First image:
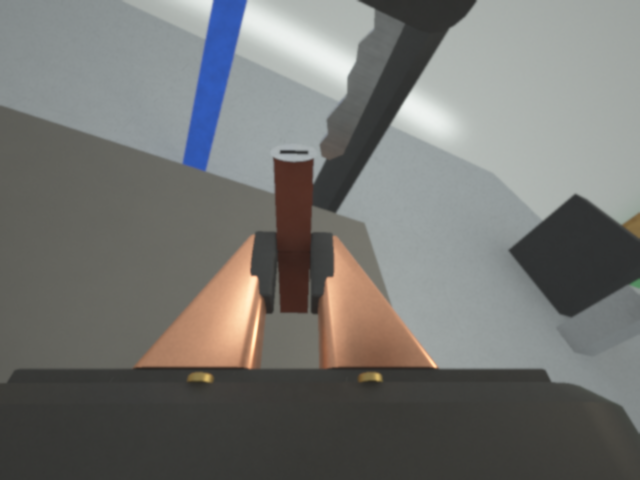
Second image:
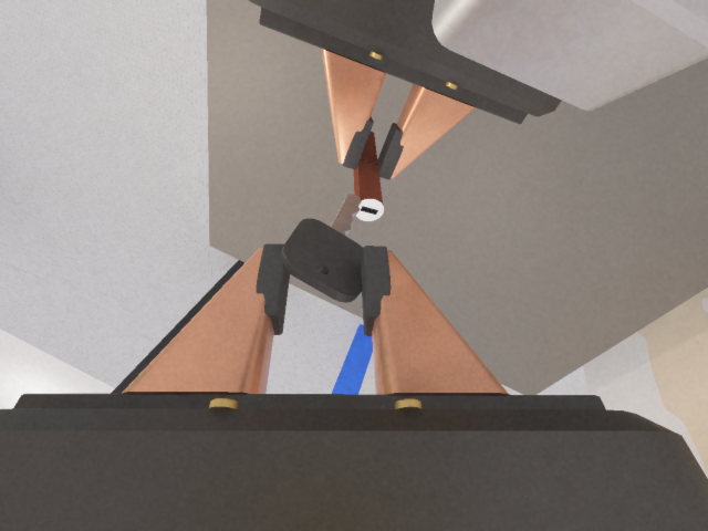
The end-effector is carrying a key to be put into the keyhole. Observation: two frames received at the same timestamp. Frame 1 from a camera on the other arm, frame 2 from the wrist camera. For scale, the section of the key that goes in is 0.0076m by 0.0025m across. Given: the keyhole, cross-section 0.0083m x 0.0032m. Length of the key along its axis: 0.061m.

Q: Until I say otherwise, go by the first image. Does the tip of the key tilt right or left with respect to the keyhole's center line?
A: left

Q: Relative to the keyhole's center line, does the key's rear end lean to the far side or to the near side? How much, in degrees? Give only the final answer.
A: near side, 10°

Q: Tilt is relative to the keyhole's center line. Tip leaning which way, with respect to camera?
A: Away from the camera.

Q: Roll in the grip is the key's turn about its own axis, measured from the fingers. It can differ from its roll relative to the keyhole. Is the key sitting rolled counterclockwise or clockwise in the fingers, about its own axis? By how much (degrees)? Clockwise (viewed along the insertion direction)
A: clockwise, 27°

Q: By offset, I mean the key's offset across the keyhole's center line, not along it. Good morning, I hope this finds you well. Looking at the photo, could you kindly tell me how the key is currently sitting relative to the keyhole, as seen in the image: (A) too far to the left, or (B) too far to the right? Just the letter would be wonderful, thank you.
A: B

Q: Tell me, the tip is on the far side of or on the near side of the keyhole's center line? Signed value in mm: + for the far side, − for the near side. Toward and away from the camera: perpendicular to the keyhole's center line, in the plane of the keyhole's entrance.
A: -5.7
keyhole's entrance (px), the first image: (294, 152)
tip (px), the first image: (326, 156)
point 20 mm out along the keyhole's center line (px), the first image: (293, 74)
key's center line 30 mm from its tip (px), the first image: (379, 32)
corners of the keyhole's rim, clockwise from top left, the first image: (280, 149), (308, 150), (308, 154), (279, 153)
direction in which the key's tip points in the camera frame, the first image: [-0.33, 0.66, 0.68]
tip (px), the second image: (355, 198)
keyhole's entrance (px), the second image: (369, 210)
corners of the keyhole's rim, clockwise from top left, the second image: (362, 205), (378, 210), (376, 215), (359, 210)
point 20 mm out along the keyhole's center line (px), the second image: (371, 242)
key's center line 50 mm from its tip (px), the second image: (325, 262)
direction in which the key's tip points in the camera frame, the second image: [0.22, -0.56, 0.80]
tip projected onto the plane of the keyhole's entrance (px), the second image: (355, 196)
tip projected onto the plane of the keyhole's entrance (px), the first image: (325, 160)
